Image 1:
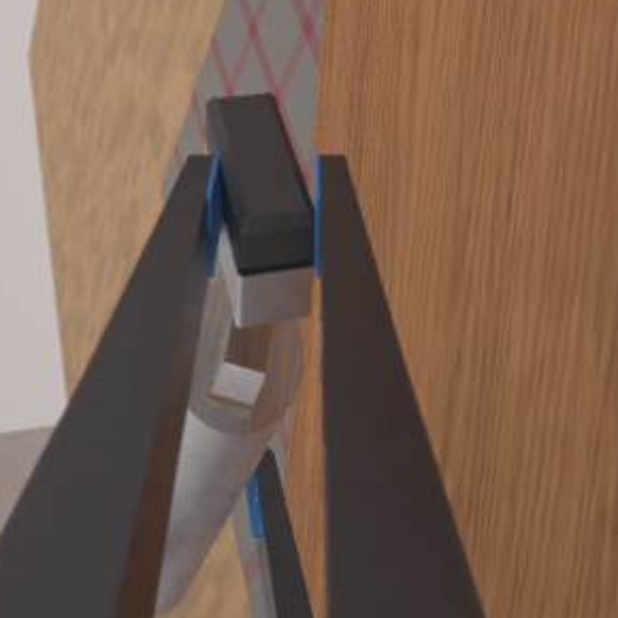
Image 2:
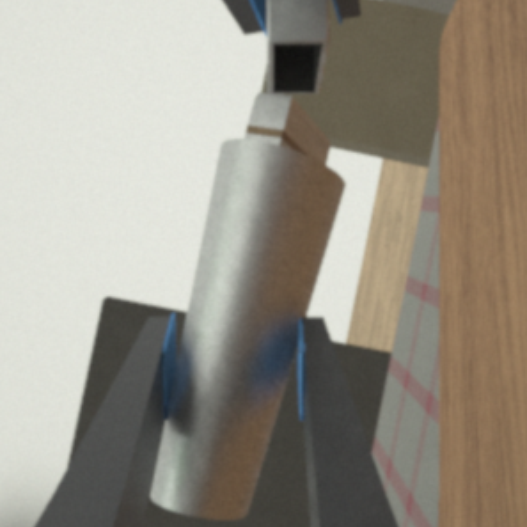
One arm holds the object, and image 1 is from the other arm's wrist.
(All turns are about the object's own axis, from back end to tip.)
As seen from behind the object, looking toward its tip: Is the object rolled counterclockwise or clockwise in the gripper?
counterclockwise

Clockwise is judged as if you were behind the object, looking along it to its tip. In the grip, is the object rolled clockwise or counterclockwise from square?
counterclockwise

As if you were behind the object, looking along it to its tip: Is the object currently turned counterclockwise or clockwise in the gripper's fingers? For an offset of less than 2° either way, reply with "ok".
counterclockwise

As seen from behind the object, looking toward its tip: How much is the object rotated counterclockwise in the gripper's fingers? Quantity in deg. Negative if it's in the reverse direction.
20
